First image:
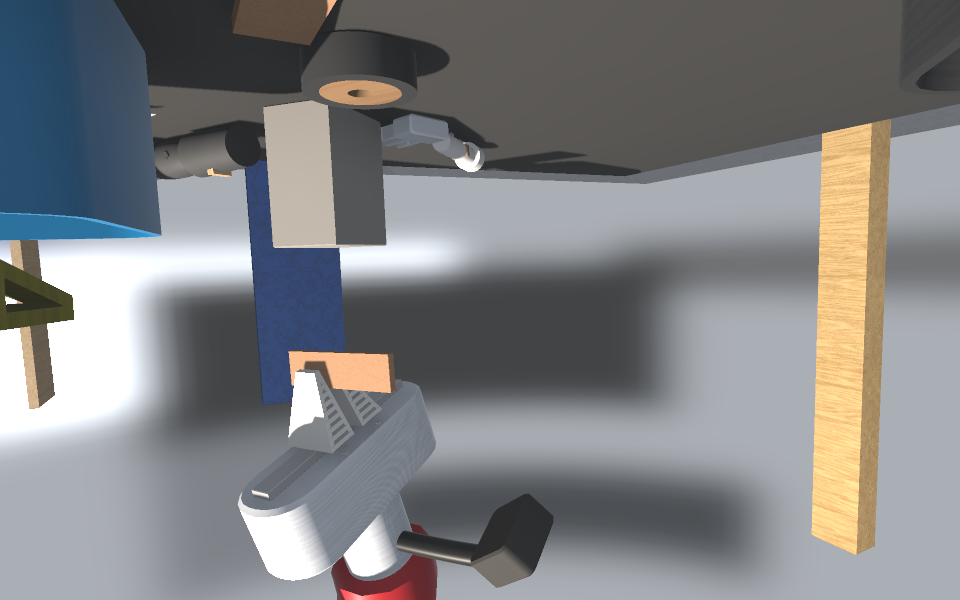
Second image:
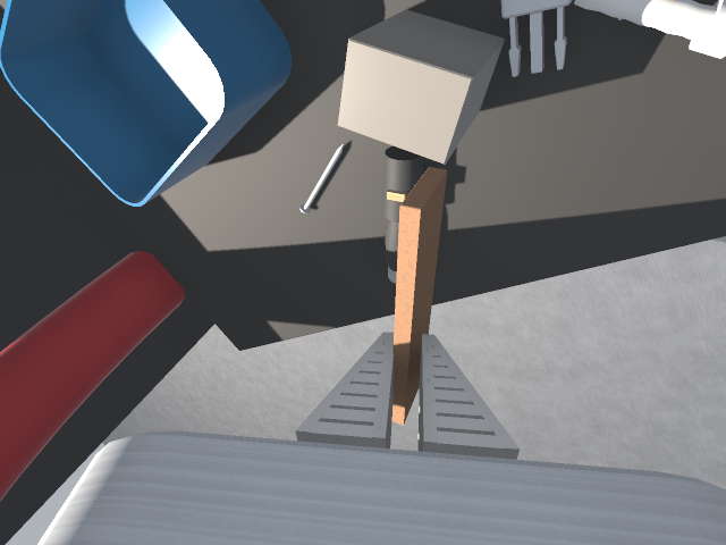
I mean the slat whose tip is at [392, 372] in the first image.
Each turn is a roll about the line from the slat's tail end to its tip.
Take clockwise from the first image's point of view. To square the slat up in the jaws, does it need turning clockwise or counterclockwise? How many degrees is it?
17° counterclockwise
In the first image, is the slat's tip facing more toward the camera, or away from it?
Toward
